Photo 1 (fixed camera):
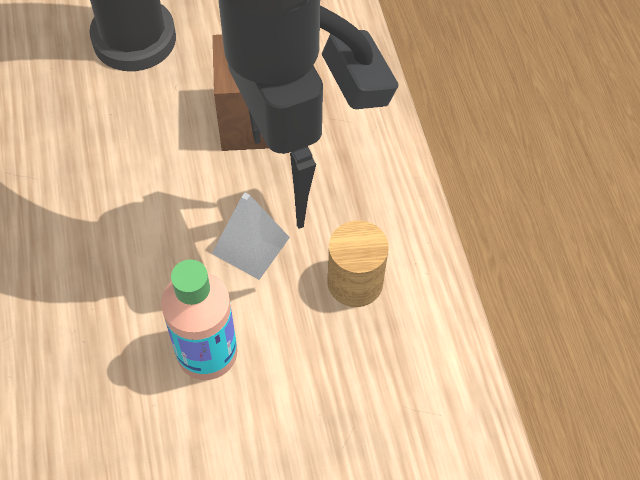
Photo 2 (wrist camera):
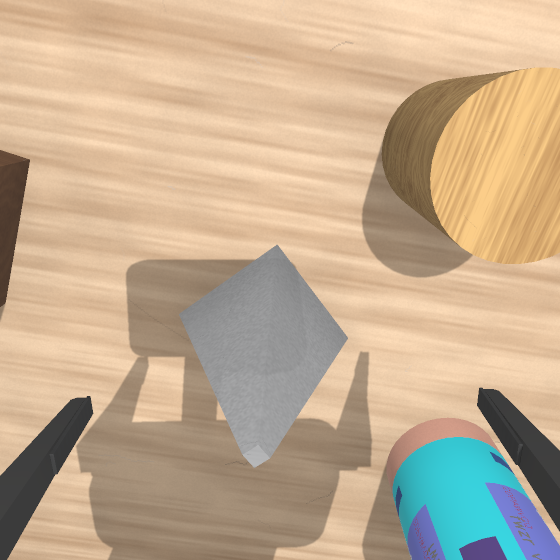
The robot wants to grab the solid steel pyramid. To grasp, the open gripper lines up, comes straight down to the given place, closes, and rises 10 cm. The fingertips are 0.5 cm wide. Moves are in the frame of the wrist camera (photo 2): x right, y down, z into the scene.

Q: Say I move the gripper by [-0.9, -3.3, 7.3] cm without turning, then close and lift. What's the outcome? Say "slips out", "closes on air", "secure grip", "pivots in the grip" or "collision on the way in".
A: closes on air

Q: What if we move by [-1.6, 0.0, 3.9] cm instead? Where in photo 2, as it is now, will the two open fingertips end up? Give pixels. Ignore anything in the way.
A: [85, 374] and [376, 367]

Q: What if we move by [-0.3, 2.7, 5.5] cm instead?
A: [142, 445] and [408, 440]

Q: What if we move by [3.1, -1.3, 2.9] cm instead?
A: [232, 336] and [544, 330]

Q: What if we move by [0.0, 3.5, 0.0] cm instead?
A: [92, 553] and [477, 545]

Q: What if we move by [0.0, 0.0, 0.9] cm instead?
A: [105, 395] and [463, 388]

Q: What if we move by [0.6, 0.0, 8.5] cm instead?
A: [184, 353] and [411, 348]
